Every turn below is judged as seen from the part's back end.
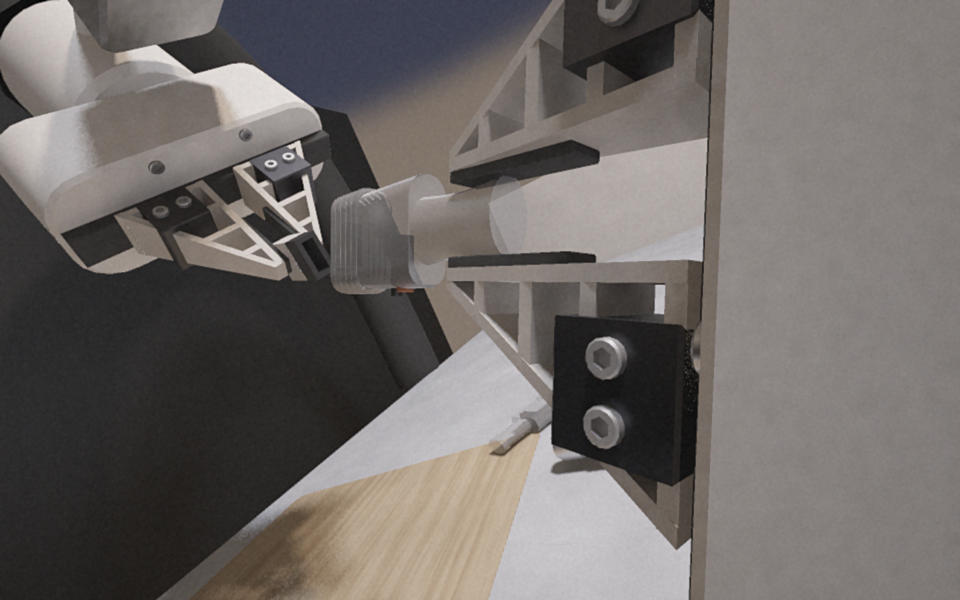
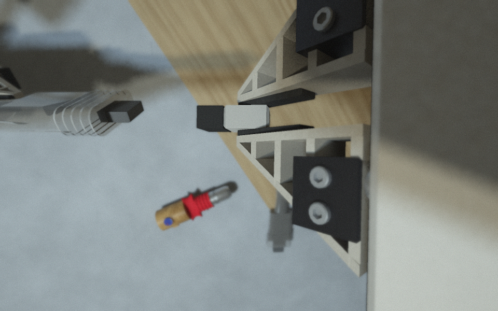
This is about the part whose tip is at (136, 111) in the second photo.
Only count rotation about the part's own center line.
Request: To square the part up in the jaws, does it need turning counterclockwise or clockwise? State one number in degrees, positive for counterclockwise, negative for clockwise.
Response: 0
